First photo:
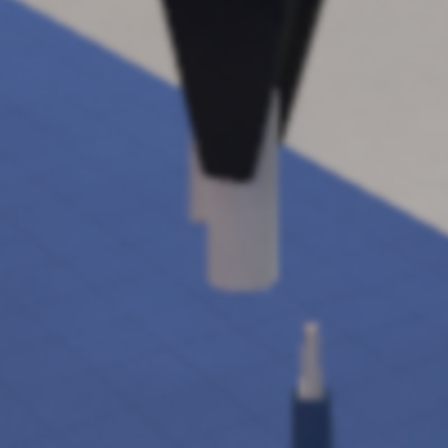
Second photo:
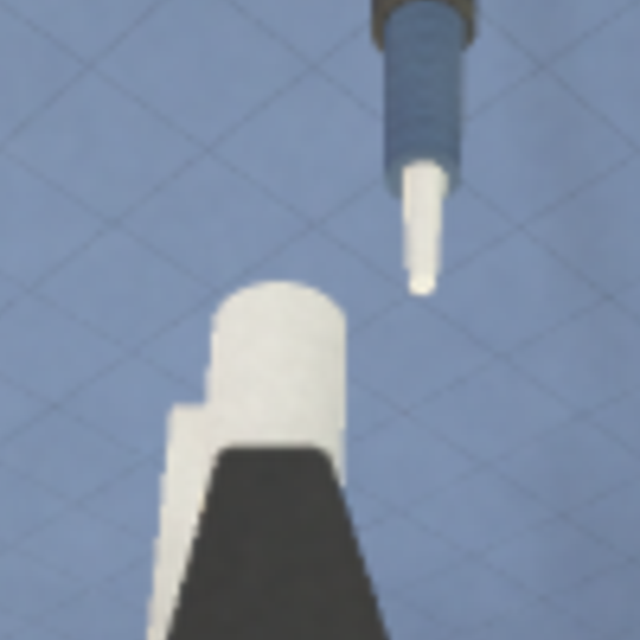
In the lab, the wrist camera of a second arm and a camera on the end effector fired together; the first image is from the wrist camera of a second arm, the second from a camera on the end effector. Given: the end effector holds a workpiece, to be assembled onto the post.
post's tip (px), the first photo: [311, 327]
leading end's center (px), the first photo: [242, 280]
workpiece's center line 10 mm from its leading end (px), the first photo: [242, 214]
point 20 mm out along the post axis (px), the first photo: [311, 198]
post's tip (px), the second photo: [422, 284]
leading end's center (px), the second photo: [280, 328]
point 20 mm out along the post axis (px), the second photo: [420, 505]
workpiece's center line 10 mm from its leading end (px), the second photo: [273, 432]
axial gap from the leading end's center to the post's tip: 5.7 mm
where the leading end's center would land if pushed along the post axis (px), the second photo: [283, 268]
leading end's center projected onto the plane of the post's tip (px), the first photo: [243, 316]

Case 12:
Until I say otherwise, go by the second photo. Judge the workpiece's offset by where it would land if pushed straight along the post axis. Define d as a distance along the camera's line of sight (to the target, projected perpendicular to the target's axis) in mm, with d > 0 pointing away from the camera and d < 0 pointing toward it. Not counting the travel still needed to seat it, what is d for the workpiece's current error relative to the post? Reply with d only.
-1.6

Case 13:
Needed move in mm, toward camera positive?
-1.6 mm

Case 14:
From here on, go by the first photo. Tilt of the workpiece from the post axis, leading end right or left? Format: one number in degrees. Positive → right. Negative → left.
-1

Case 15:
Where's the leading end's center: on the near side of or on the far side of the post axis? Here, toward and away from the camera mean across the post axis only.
far side

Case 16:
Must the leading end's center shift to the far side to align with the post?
no
